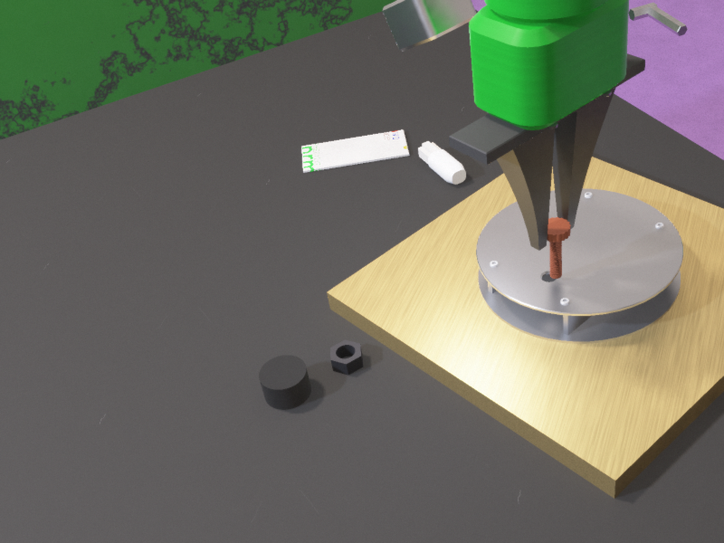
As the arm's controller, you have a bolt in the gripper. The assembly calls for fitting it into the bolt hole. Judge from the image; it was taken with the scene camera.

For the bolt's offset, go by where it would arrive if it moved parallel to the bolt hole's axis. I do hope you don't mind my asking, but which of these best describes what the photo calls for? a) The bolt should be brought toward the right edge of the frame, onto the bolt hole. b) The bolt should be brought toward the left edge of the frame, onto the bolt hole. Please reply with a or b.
b
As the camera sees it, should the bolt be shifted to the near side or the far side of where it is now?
the far side
